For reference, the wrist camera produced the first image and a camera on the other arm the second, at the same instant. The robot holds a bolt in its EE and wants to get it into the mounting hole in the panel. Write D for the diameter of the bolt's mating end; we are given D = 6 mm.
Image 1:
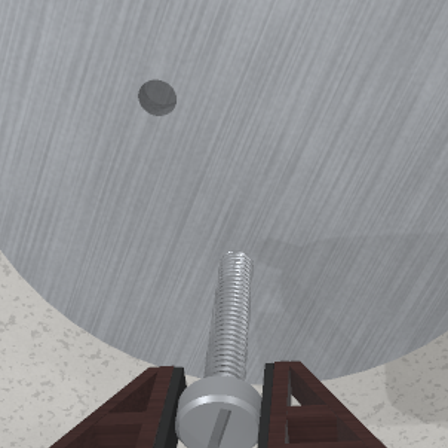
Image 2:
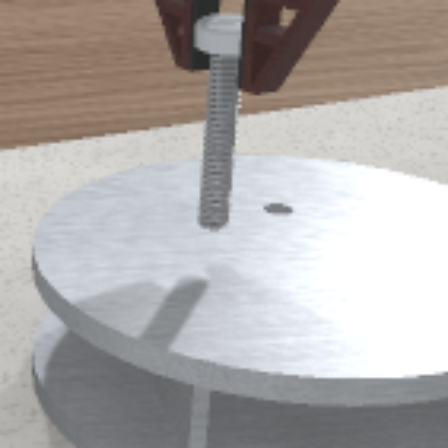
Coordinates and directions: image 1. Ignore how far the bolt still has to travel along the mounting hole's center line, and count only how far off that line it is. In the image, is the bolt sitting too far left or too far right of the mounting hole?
Right
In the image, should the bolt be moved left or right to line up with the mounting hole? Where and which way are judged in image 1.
Left
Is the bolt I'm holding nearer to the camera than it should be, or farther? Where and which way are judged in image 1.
It's farther than it should be.
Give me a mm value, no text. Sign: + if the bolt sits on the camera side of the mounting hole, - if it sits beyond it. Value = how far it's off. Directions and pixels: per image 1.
-22.3
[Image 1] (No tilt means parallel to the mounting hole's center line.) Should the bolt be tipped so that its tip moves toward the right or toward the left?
Its tip should move toward the right.
